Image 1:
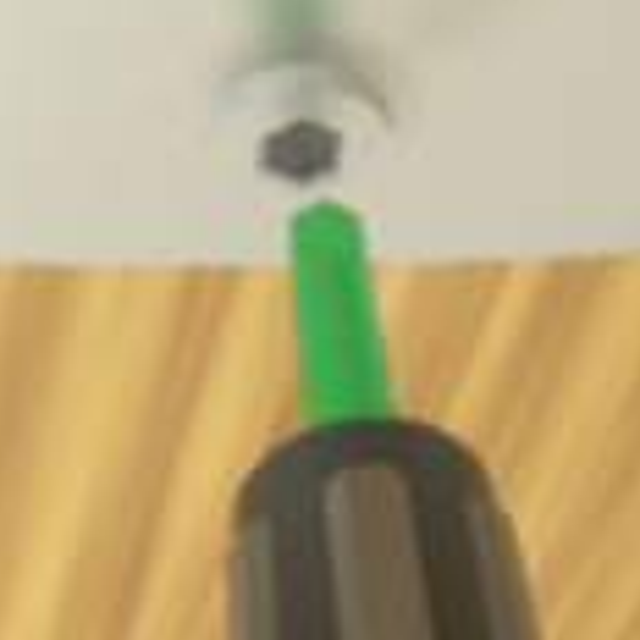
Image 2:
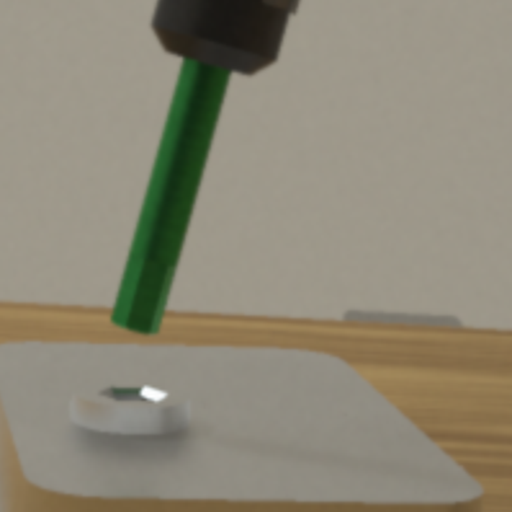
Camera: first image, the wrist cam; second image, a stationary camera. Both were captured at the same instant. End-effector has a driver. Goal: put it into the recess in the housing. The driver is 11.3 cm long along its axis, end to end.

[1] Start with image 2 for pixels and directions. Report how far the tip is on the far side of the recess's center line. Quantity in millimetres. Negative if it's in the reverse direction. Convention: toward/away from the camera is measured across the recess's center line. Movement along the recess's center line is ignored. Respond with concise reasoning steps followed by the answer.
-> Image 2: tip at x=133, y=329, recess at x=131, y=394
Image 1: tip at x=323, y=229, recess at x=302, y=158
Let g be the gap along the axis, d the offset away from image 2's camera, and s the offset to the right in image 2
s ≈ -0.1 mm
In image 2 it looks 8.7 mm out along the axis: 0.98 g + 0.21 d = 8.7
In image 1 it looks 1.0 mm across the axis (right is positive): -0.95 d + 0.3 s = 1.0
Solving: g = 9.1 mm, d = -1.1 mm
So: -1.1
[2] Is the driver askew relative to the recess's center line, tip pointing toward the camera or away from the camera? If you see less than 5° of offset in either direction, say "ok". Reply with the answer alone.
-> ok
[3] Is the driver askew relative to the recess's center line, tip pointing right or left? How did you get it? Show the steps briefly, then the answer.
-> Tip at x=133, y=329
30 mm back along its center line: x=192, y=119
If it were straight, that would be at x=144, y=112
The difference has a component of 48.6 px right
At about 7.2 px/mm, that's 48.6 / 7.2 = 6.8 mm
Its back end leans asin(6.8 / 30) = 13° that way, so its tip points left
So: left
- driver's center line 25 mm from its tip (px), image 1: x=346, y=393
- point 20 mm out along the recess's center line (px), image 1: x=321, y=317
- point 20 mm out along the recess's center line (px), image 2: x=138, y=249
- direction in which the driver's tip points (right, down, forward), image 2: [-0.27, 0.96, -0.06]
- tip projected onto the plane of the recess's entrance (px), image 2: x=130, y=395
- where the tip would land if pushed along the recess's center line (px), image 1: x=314, y=160
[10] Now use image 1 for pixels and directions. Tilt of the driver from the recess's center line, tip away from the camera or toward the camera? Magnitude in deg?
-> 14° away
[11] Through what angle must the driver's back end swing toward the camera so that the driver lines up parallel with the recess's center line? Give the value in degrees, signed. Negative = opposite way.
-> -14
